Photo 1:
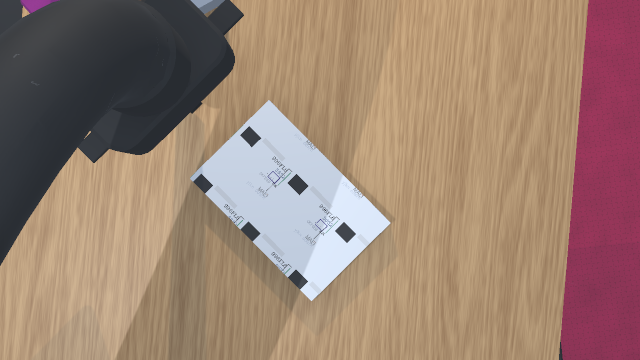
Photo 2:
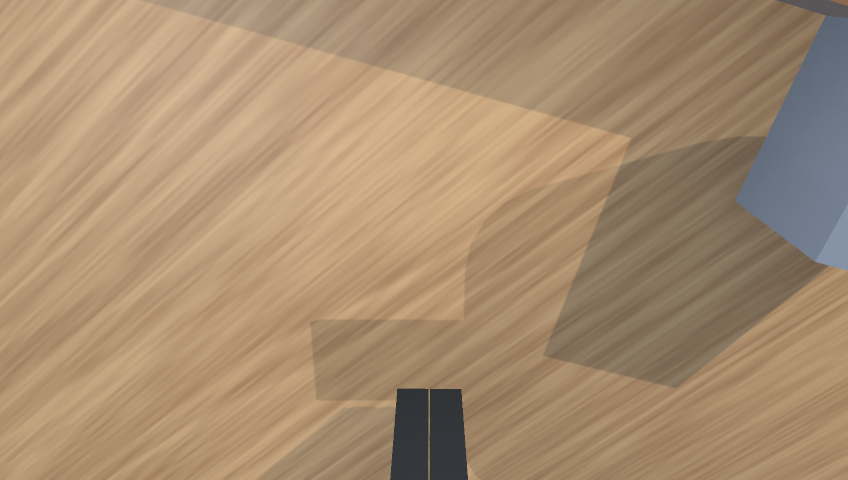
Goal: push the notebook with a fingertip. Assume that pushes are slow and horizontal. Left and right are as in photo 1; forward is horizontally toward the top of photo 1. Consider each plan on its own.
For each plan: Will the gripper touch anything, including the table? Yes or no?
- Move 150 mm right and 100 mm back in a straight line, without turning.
Yes
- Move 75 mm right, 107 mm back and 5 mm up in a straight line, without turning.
Yes
